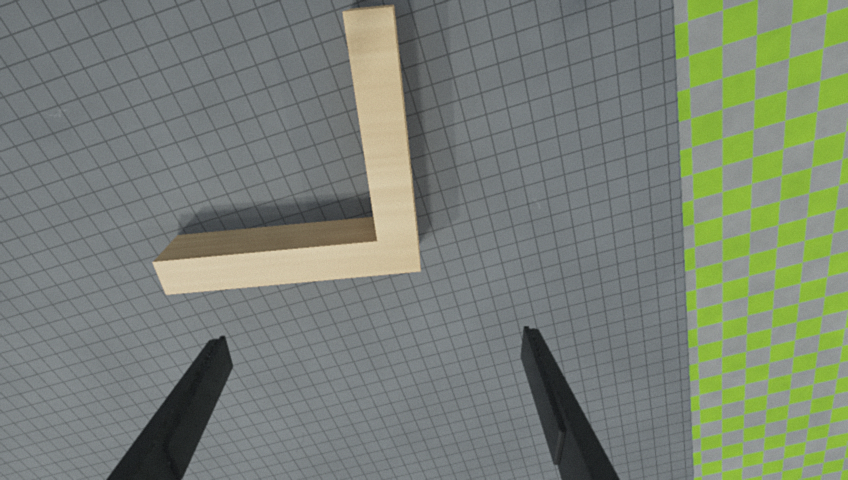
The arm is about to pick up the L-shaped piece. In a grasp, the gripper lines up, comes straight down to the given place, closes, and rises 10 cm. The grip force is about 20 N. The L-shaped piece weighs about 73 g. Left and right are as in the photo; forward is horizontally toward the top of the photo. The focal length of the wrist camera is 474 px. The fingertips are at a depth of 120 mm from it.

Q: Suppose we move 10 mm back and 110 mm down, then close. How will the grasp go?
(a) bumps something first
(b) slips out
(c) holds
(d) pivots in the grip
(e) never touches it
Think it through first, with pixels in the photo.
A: Open fingertips: [310, 206] and [468, 202]
Their height above the table: 24 mm
Way in: clear.
The fingers overlap it by 4 mm from their tips.
Width at the pads: 19 mm
Once gripped, the pads press on it head-on.
Weight: about 73 g
Center of mass: [331, 202], 32 mm horizontally from the middle of where it's gripped
The pads can hold that.
Answer: c
